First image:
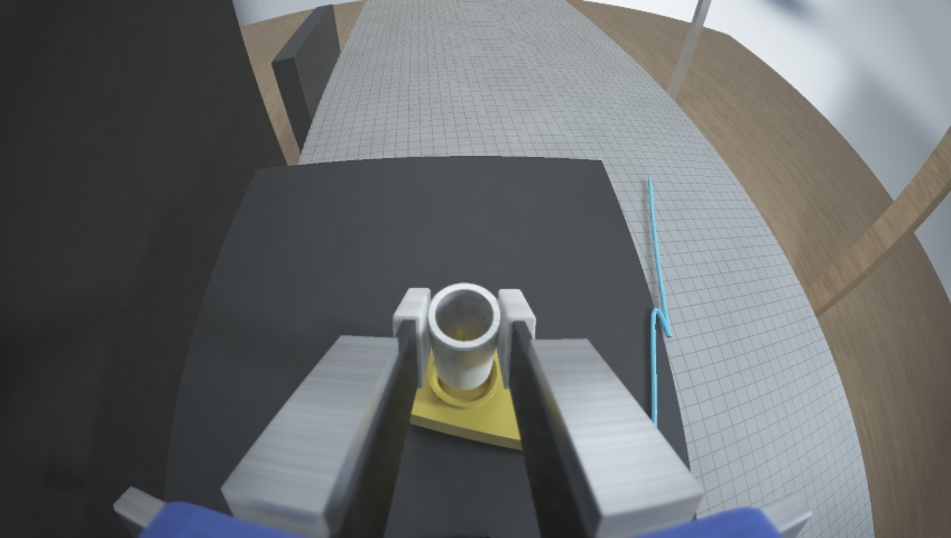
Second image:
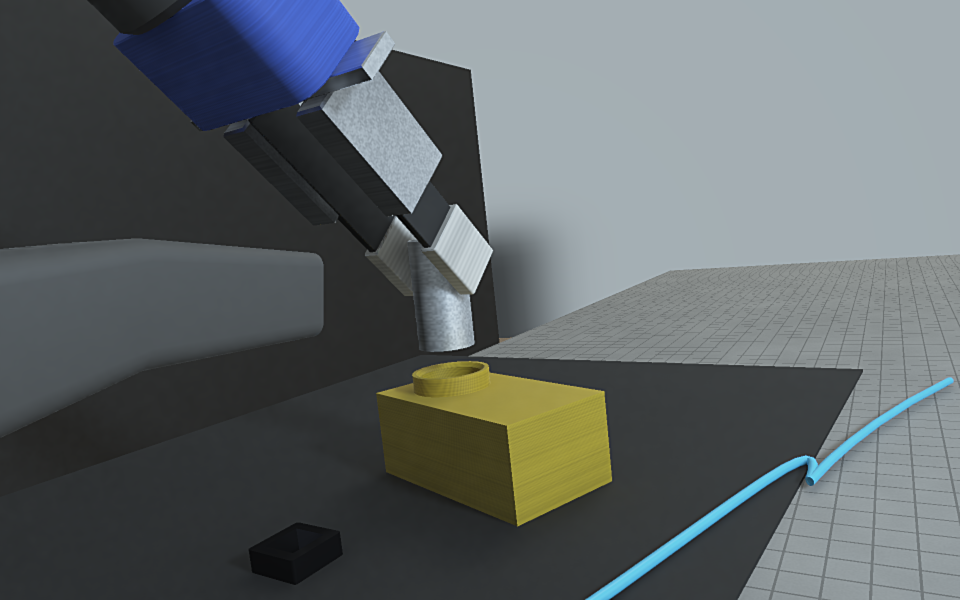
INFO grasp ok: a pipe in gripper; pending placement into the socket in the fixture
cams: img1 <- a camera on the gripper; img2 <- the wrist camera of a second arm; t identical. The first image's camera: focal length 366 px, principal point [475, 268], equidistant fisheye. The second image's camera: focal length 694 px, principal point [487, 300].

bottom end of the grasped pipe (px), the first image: [463, 363]
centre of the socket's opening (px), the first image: [464, 371]
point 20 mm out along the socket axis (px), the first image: [464, 357]
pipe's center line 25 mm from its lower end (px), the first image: [463, 343]
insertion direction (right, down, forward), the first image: [-0.03, 0.56, 0.83]
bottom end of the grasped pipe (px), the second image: [446, 345]
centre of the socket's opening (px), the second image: [450, 369]
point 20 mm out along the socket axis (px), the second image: [445, 329]
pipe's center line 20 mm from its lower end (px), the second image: [442, 304]
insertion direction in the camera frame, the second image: [0.11, 0.99, 0.11]
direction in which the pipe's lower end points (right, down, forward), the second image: [0.10, 0.99, 0.11]
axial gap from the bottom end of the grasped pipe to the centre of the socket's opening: 11.8 mm
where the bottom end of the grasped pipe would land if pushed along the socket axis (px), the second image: [449, 369]
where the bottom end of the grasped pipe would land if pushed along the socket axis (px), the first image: [463, 371]

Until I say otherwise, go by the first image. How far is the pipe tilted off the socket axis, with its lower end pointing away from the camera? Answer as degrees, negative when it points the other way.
-0.2
